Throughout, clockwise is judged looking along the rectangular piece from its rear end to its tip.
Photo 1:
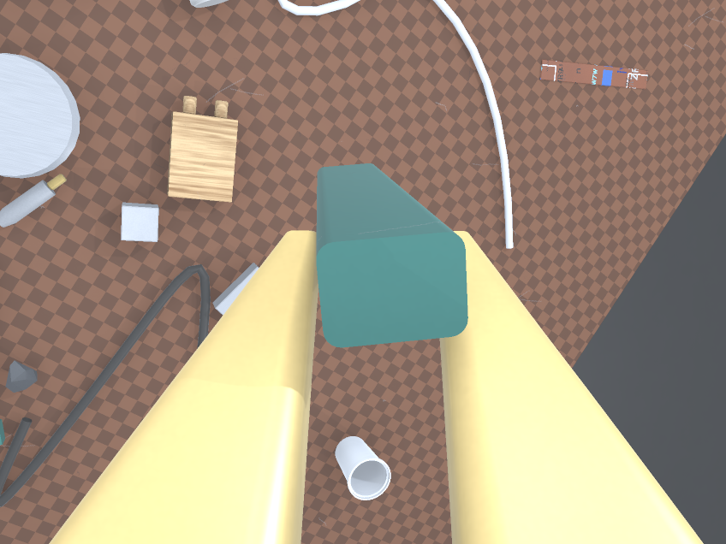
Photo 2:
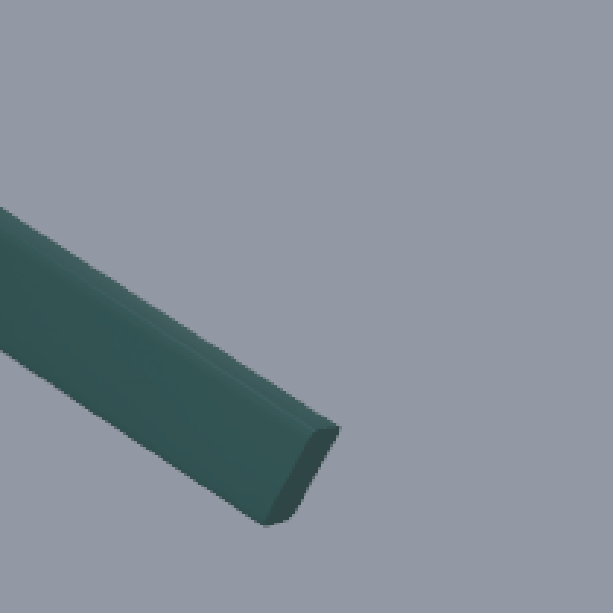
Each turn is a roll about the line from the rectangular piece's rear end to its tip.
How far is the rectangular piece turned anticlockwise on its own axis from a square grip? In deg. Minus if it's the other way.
+4
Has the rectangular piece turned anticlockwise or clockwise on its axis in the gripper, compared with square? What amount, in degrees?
anticlockwise, 4°
